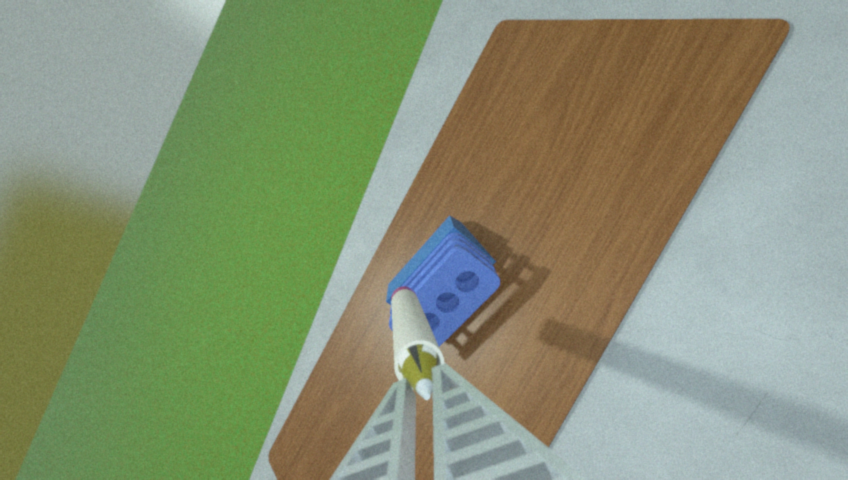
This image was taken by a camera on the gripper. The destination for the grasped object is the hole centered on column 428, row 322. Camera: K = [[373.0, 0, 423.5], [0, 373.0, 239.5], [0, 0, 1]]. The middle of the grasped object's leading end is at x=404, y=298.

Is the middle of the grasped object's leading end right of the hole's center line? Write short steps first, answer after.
Leading end at x=404, y=298, hole at x=428, y=322
Gap along the axis ≈ 21.0 mm
Pushed straight in, it lands at x=404, y=283
Its miss has a component of 22.8 px left
Scale that way ≈ 1.45 px/mm
Offset = 22.8 / 1.45 = 15.7 mm
Answer: no
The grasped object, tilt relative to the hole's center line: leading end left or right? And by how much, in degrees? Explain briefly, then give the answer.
Leading end at x=404, y=298
50 mm back along its center line: x=408, y=317
If it were straight, that would be at x=401, y=348
The difference has a component of 7.4 px right
At about 2.04 px/mm, that's 7.4 / 2.04 = 3.6 mm
Its back end leans asin(3.6 / 50) = 4° that way, so its leading end points left
Answer: left, 4°
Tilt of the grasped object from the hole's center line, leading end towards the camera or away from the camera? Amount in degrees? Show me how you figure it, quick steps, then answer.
Leading end at x=404, y=298
50 mm back along its center line: x=408, y=317
If it were straight, that would be at x=401, y=348
The difference has a component of 27.6 px towards the camera
At about 1.73 px/mm, that's 27.6 / 1.73 = 16.0 mm
Its back end leans asin(16.0 / 50) = 19° that way, so its leading end points away from the camera
Answer: away, 19°
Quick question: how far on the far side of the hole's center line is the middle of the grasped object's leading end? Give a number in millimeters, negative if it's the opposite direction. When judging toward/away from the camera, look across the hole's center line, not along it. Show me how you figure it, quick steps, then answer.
Leading end at x=404, y=298, hole at x=428, y=322
Gap along the axis ≈ 21.0 mm
Pushed straight in, it lands at x=404, y=283
Its miss has a component of 39.9 px towards the camera
Scale that way ≈ 1.28 px/mm
Offset = 39.9 / 1.28 = 31.2 mm
Answer: -31.2
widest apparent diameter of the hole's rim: 23 px
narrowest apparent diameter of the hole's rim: 20 px
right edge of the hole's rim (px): x=439, y=322
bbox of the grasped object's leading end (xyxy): [392, 287, 415, 309]
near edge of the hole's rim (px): x=428, y=312
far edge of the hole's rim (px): x=428, y=332
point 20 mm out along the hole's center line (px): x=429, y=339
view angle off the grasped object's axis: 11°
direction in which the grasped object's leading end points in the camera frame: [-0.10, -0.03, 0.99]
